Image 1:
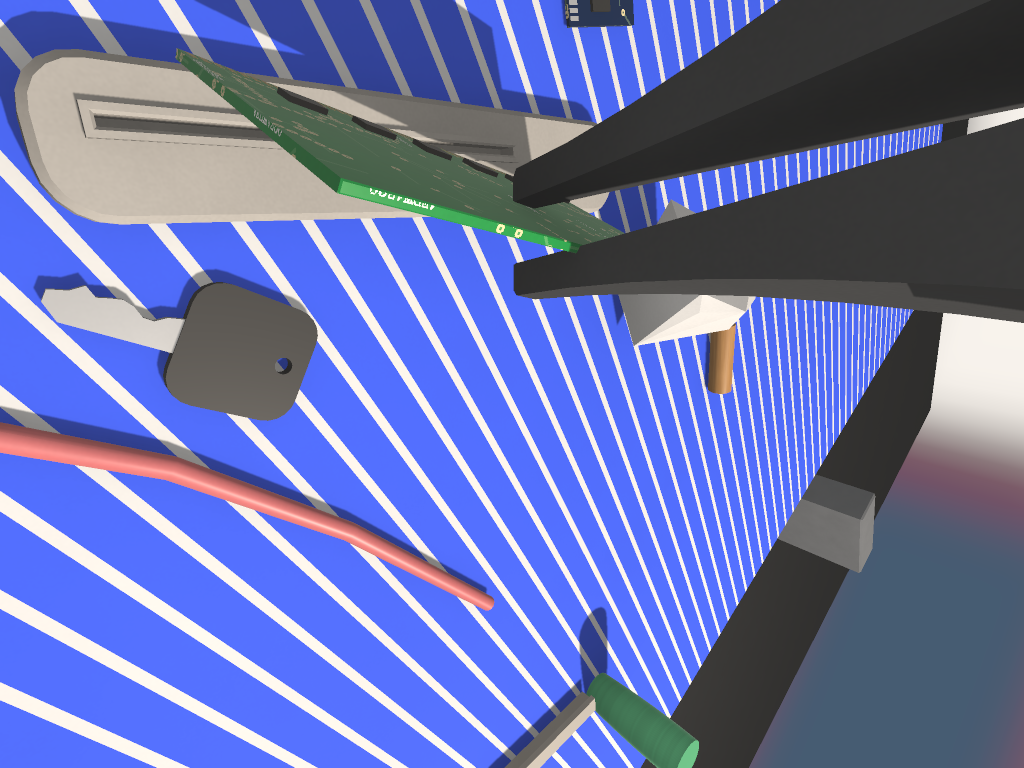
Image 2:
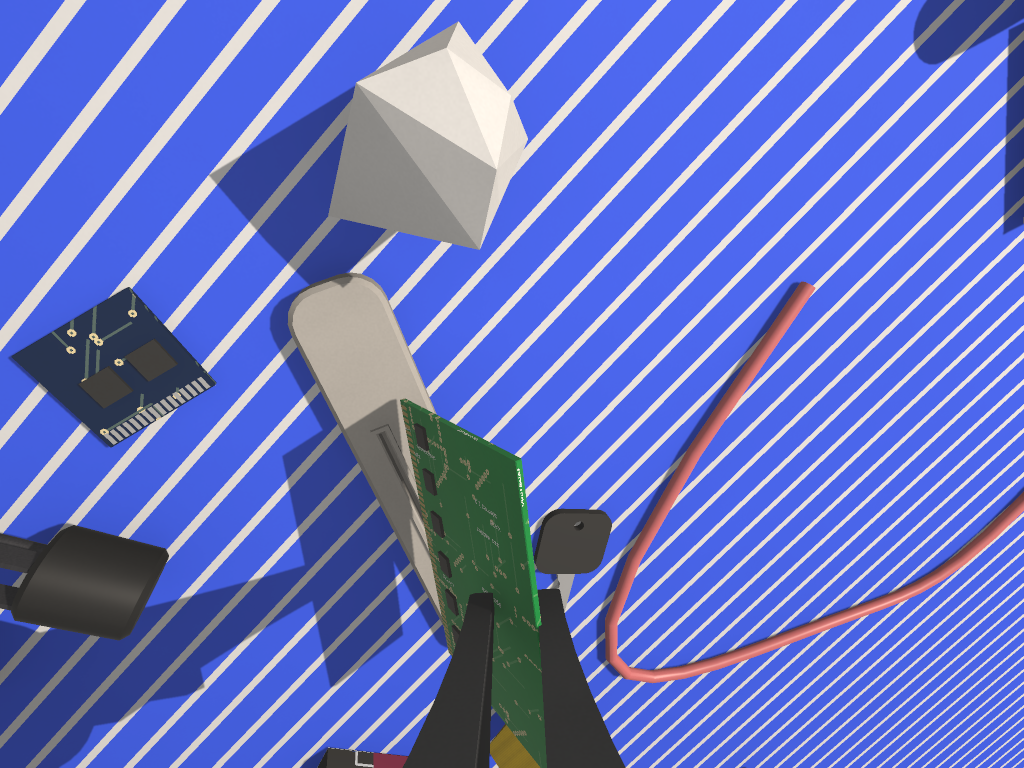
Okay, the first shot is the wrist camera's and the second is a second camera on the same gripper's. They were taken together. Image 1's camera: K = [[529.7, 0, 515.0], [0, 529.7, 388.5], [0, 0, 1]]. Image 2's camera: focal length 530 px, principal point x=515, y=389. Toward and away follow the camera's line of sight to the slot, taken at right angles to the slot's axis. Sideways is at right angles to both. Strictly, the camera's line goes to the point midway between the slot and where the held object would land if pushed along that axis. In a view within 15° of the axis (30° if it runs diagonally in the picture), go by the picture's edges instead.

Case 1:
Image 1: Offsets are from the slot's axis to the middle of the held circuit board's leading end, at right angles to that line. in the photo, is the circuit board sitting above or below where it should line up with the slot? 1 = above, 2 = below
2
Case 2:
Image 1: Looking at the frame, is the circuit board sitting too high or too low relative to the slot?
Too low
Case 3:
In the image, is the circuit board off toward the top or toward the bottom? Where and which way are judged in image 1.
Bottom
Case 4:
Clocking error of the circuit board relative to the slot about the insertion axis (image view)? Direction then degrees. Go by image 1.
CW 13 deg
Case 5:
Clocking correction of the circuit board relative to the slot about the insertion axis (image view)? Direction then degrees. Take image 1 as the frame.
CCW 13 deg
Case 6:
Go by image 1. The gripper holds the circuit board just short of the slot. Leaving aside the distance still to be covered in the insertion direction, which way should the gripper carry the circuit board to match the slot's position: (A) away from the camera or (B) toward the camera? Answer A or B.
B
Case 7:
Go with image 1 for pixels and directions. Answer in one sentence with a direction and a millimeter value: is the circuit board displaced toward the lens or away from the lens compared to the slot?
It is displaced 10.0 mm away from the lens.
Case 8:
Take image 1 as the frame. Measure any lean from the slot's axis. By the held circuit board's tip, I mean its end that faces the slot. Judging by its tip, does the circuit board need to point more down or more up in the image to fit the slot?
down
